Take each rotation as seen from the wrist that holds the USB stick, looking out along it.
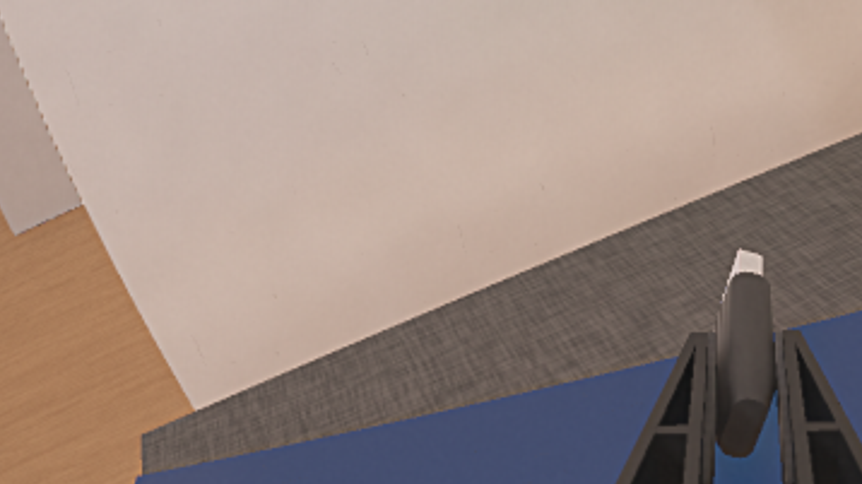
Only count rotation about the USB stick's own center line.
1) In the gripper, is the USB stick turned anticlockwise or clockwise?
Clockwise
